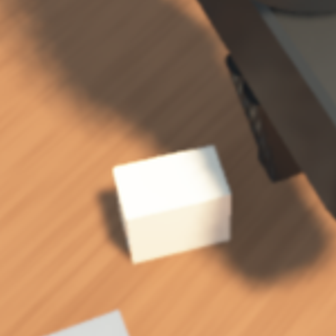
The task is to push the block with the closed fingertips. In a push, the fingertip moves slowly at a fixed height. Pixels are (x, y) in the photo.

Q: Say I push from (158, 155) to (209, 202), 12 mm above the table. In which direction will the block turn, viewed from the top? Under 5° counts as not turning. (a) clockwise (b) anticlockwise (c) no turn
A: a
